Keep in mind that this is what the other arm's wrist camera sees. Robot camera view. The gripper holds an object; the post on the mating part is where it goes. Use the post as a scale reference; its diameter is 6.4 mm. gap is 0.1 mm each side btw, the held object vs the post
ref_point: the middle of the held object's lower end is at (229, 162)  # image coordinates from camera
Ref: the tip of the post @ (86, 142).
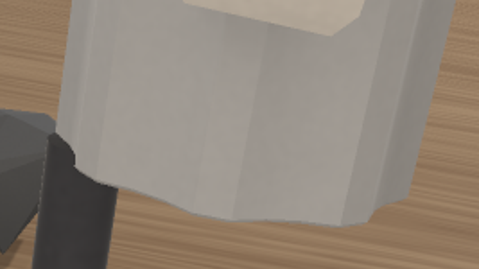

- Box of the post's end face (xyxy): [47, 131, 124, 155]
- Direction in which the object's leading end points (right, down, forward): [-0.13, 0.90, 0.41]
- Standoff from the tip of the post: 2 mm
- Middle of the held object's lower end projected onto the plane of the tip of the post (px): (225, 183)
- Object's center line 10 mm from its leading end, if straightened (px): (252, 35)

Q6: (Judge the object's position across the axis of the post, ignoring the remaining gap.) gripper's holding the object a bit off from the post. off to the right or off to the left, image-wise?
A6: to the right

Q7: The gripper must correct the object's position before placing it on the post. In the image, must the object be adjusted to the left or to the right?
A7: To the left

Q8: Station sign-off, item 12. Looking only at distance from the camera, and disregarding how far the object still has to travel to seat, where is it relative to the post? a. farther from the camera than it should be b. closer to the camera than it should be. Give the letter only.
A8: b

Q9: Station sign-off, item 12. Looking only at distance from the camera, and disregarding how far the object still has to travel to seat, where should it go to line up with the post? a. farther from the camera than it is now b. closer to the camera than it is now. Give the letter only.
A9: a

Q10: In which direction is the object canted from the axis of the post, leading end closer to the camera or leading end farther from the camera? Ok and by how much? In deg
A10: 1° farther
